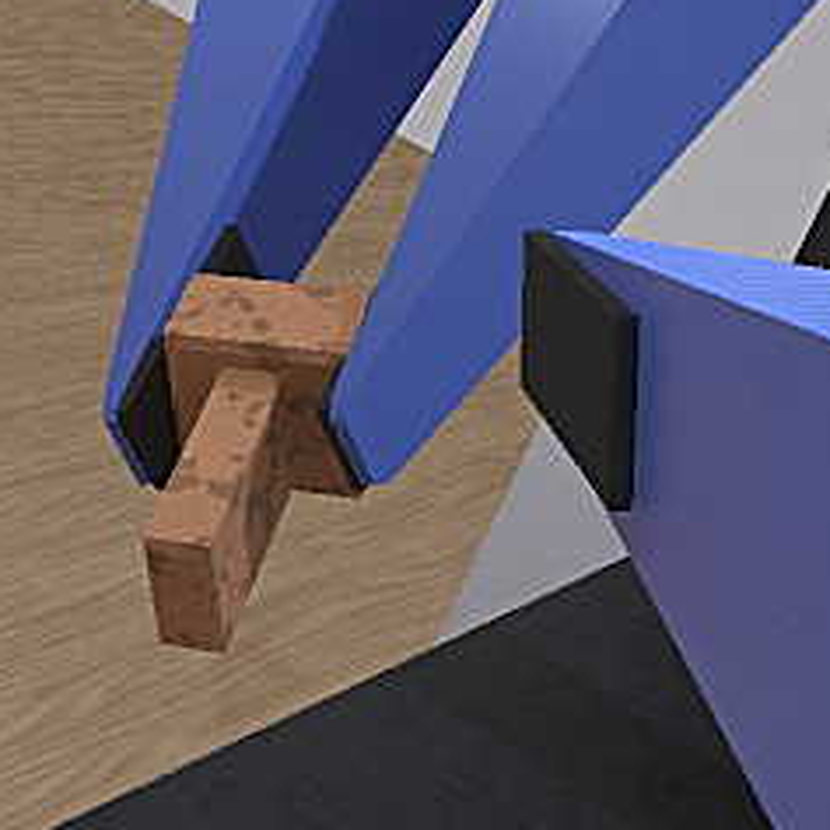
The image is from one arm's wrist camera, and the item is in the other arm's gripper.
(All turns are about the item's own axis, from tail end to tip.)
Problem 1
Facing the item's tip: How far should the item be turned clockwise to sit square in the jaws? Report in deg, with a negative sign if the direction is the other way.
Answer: -15
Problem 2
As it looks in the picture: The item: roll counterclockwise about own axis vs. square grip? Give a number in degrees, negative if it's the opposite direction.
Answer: -15
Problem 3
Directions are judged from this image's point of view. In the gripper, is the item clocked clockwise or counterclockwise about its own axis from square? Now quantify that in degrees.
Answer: Clockwise, 15°
